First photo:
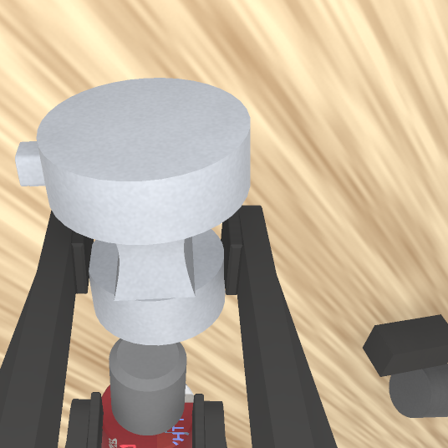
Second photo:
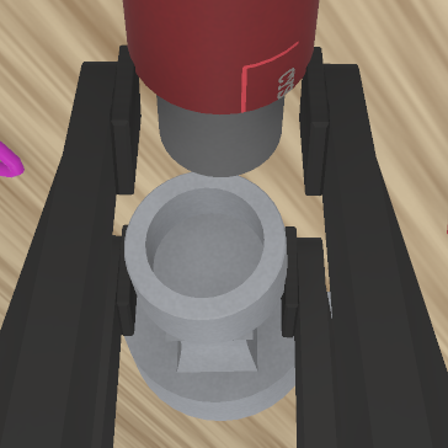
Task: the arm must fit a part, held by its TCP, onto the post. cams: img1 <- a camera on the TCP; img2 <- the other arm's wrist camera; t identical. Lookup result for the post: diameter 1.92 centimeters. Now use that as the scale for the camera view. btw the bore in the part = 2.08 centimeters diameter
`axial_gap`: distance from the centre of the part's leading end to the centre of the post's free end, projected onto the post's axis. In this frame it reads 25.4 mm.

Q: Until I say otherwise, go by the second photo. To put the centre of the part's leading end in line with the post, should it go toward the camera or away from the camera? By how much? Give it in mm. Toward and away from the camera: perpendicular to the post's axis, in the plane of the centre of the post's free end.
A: Away, 5.2 mm
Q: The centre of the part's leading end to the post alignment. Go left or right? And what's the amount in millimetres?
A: Right, 2.8 mm
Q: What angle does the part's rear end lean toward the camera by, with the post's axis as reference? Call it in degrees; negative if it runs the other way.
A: -4
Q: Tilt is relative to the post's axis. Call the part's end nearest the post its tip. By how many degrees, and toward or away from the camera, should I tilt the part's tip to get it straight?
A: 4 degrees, away from the camera.
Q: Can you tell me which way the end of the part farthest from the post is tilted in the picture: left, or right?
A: Right
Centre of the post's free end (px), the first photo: (147, 353)
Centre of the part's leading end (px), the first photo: (159, 297)
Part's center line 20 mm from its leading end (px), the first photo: (152, 223)
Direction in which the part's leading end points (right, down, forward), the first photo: [0.06, 0.82, 0.56]
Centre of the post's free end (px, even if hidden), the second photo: (220, 132)
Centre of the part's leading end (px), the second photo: (204, 241)
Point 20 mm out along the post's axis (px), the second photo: (220, 198)
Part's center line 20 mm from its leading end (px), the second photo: (214, 285)
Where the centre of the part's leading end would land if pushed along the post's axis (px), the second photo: (203, 160)
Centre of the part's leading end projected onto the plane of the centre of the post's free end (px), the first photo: (158, 371)
